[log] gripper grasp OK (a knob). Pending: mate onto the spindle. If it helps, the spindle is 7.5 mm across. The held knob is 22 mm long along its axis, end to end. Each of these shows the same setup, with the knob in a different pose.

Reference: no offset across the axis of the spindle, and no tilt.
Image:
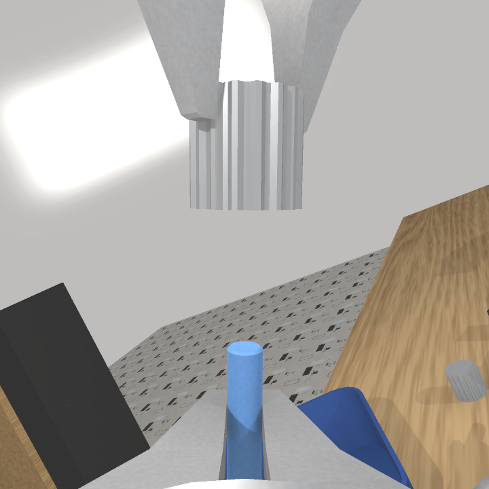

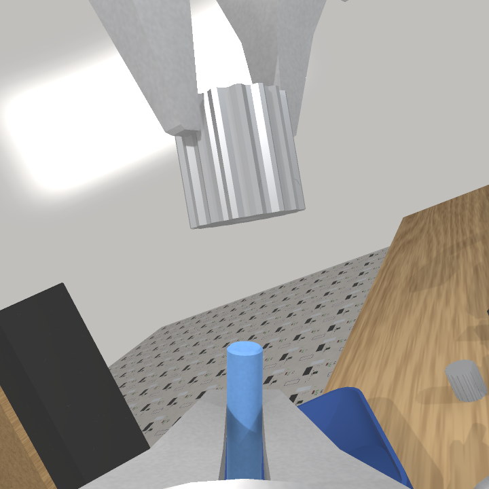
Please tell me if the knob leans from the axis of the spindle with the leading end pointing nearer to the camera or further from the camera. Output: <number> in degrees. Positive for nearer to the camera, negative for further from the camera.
6.5
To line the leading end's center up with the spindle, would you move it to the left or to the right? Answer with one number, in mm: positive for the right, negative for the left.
0
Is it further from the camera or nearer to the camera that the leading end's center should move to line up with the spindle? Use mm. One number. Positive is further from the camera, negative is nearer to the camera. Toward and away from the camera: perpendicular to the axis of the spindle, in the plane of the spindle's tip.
4
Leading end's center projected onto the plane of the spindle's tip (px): [246, 353]

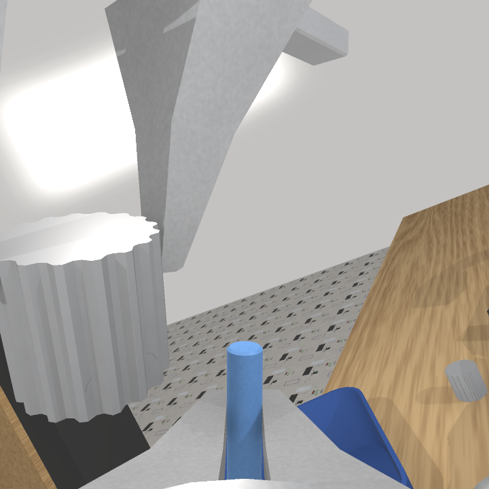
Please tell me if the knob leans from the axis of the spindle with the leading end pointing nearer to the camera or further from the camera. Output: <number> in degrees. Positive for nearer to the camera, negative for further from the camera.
-12.7
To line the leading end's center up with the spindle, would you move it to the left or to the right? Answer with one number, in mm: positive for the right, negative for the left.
26
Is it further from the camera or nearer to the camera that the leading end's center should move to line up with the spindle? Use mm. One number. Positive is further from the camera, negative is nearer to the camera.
20
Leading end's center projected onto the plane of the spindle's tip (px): [97, 399]

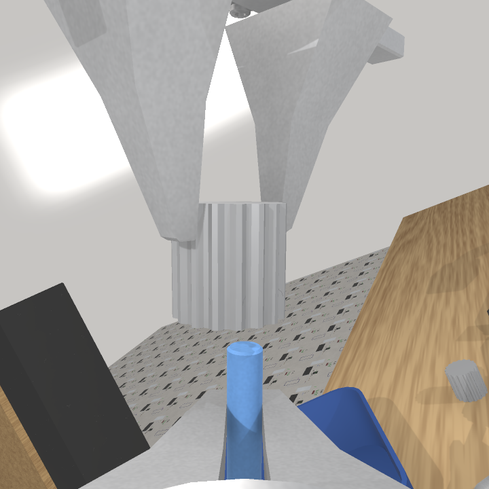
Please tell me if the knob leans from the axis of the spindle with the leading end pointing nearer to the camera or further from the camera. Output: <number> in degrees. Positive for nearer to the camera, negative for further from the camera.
0.0
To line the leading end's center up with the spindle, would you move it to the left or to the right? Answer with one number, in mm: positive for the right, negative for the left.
3
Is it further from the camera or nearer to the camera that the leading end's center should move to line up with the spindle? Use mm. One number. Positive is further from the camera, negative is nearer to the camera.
3
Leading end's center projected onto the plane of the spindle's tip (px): [229, 351]

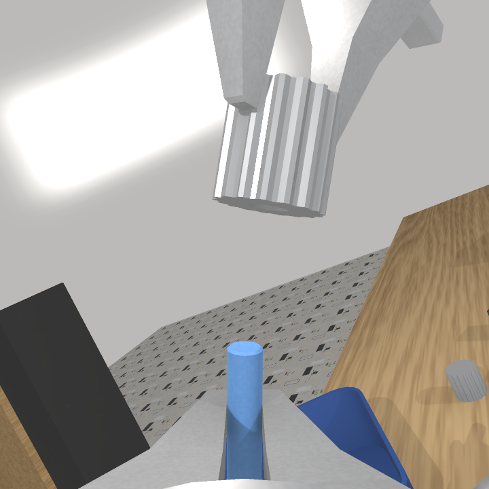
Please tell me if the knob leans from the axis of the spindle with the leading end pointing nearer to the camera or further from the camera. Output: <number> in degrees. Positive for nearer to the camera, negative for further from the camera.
8.3
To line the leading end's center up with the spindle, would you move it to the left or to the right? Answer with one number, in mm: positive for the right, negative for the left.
-4
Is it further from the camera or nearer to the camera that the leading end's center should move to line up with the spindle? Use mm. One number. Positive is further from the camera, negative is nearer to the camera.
2
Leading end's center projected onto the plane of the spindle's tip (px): [266, 349]

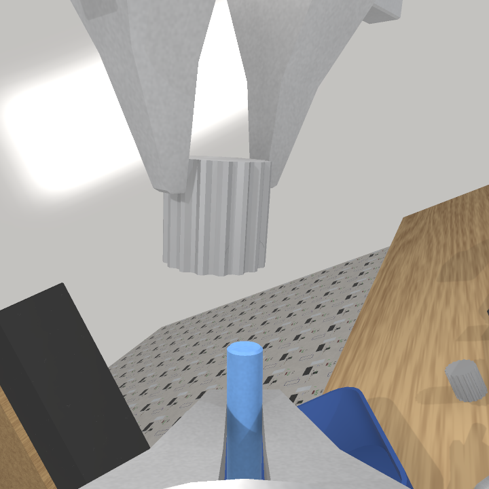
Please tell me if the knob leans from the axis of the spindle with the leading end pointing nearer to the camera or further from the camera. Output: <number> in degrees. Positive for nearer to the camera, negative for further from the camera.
-6.7
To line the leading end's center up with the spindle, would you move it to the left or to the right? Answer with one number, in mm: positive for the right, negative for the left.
7
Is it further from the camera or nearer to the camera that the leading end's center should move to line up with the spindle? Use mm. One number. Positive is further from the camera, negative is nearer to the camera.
-7
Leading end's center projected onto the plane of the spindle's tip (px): [214, 336]
